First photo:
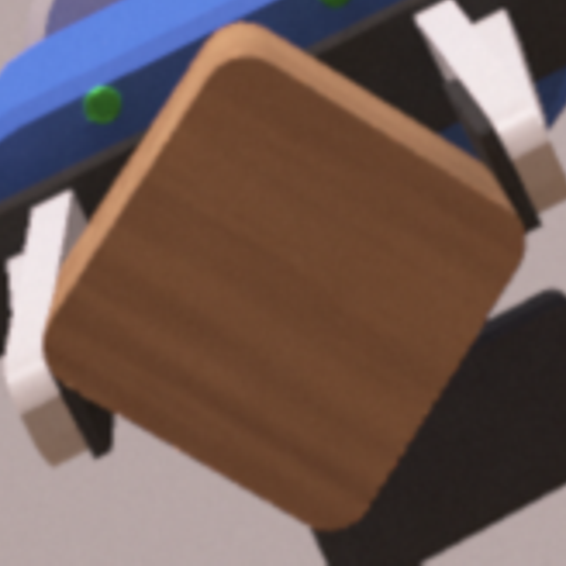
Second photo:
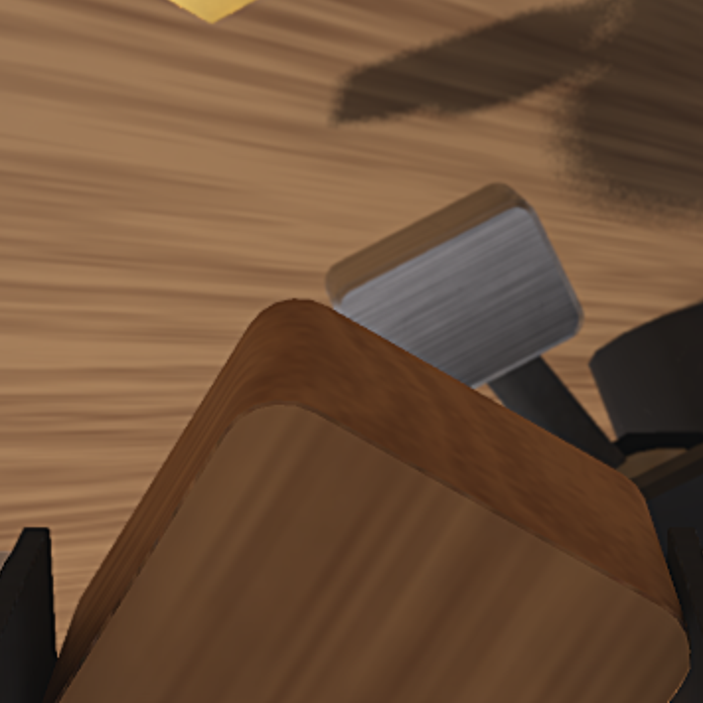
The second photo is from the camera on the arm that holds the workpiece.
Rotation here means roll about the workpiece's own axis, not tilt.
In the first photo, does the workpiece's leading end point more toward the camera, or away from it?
toward

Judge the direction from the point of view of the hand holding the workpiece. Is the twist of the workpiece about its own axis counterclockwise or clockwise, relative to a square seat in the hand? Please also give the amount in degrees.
clockwise, 31°
